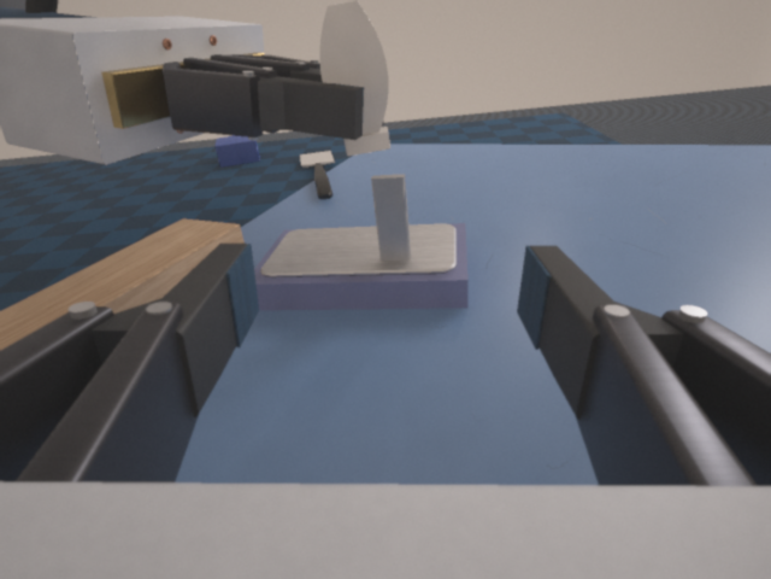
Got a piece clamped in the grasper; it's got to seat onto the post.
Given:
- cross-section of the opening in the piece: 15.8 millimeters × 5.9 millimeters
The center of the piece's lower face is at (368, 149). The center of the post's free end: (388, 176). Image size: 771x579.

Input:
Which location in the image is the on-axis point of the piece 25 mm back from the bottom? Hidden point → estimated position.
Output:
(359, 96)
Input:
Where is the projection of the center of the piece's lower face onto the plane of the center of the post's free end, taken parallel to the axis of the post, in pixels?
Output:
(369, 156)
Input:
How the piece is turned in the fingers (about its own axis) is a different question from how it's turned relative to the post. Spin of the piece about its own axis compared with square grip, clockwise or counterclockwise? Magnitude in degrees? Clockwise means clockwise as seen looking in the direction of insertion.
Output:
22 deg counterclockwise
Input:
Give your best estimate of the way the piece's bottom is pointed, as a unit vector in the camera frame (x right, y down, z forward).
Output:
[0.16, 0.84, 0.52]
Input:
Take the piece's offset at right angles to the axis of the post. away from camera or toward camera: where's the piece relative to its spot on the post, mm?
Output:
away from camera, 36.8 mm
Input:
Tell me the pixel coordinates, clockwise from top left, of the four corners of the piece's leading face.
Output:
(347, 150), (389, 142), (390, 149), (347, 156)
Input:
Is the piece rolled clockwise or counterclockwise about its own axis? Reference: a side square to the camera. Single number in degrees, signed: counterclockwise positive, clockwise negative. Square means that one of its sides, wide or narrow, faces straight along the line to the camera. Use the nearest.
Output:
-2
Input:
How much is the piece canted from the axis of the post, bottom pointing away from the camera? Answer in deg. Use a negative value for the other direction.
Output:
+1
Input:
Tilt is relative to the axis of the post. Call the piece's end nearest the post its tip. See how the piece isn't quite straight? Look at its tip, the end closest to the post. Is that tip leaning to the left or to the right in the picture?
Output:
Right
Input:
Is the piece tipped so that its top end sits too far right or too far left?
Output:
left
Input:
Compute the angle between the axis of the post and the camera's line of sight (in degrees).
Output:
73
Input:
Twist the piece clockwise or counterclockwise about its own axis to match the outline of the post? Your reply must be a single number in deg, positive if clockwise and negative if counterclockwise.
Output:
+9
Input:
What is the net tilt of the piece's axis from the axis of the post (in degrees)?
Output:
4
